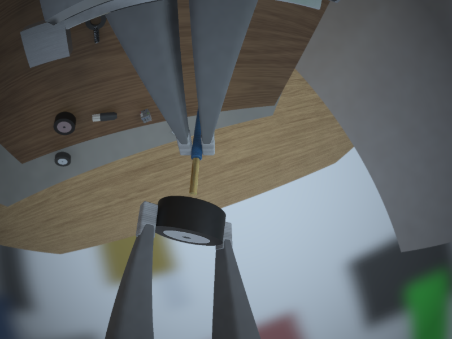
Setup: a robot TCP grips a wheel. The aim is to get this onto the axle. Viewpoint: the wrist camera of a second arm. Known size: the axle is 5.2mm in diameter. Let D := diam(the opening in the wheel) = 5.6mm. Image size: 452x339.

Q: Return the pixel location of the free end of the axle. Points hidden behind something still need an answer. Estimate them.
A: (192, 194)
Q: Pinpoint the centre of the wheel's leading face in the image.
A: (191, 210)
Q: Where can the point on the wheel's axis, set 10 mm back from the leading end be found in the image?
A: (188, 225)
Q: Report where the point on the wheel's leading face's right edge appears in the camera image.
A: (225, 216)
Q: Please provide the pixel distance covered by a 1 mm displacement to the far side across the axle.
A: 0.6
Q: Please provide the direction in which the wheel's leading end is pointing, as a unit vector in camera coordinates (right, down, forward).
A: [0.11, -0.83, 0.54]
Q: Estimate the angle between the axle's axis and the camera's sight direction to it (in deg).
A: 68°
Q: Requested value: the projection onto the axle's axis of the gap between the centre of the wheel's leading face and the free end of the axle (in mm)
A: 10.6 mm
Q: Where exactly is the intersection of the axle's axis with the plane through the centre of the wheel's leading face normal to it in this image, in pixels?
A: (191, 210)
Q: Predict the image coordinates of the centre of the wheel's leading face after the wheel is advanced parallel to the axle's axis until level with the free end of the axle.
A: (193, 194)
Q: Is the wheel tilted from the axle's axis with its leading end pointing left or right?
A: right
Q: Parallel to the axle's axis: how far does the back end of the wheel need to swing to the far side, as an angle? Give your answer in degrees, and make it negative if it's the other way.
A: 2
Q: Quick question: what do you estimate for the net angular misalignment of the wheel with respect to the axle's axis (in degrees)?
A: 7°
